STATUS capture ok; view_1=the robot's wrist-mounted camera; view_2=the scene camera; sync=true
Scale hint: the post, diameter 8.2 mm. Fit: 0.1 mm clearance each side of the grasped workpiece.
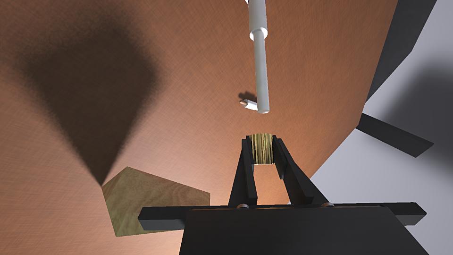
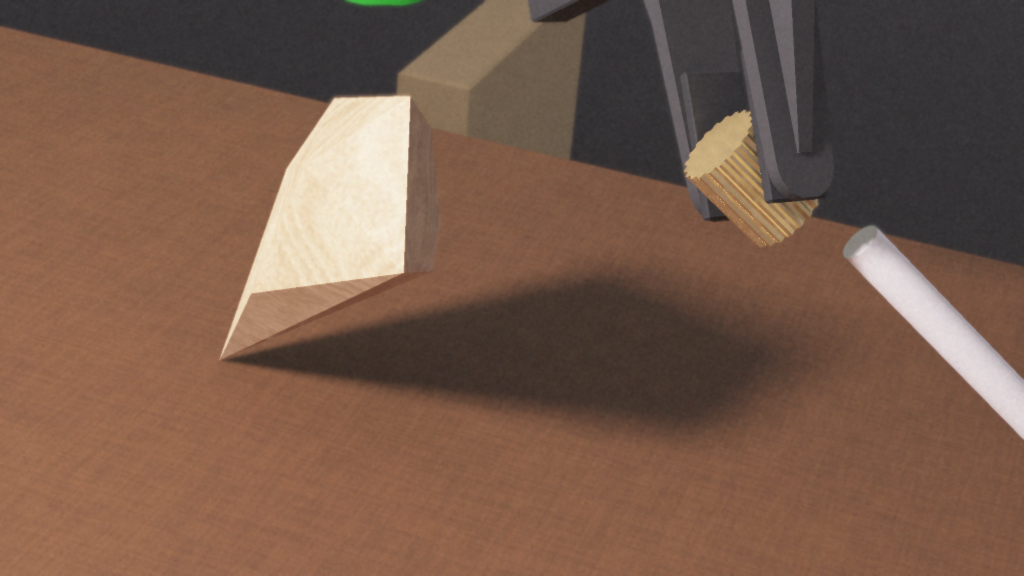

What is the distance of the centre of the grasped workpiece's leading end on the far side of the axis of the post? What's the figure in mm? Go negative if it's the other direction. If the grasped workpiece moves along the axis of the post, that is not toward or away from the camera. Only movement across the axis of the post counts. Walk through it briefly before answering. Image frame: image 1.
Image 1: leading end at [260, 135], post at [263, 111]
Image 2: leading end at [787, 213], post at [860, 241]
Let g be the gap along the axis, d the offset away from image 1's camera, and s the offset to the right in image 1
s ≈ -3.3 mm
In image 1 it looks 16.3 mm out along the axis: 0.94 g + 0.33 d = 16.3
In image 2 it looks -6.0 mm across the axis (right is positive): -0.67 d + 0.75 s = -6.0
Solving: g = 15.5 mm, d = 5.3 mm
Final answer: 5.3

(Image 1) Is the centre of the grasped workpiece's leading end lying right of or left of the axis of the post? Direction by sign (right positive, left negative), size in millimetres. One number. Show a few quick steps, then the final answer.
Leading end at [260, 135], post at [263, 111]
Gap along the axis ≈ 15.4 mm
Pushed straight on, it lands at [258, 114]
Its miss has a component of 4.8 px left
Scale that way ≈ 1.46 px/mm
Offset = 4.8 / 1.46 = 3.3 mm
Final answer: -3.3

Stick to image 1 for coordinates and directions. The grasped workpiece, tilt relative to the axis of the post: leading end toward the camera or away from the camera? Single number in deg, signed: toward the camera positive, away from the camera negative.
1

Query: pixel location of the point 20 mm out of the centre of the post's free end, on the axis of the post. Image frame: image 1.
[265, 140]

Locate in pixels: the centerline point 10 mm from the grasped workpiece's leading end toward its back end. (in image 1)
[261, 149]

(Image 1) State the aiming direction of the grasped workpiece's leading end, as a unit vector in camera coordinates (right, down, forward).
[-0.03, -0.98, 0.19]

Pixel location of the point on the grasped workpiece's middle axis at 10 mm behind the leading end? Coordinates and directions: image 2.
[752, 178]

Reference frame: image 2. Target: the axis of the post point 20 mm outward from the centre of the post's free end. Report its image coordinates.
[792, 172]

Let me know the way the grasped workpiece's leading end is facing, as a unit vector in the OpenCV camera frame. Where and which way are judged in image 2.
[0.70, 0.63, 0.35]

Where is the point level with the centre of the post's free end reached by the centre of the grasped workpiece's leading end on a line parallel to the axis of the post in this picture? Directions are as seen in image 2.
[839, 266]

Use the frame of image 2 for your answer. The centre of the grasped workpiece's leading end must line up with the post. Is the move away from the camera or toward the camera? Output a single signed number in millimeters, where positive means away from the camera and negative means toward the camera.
1.7
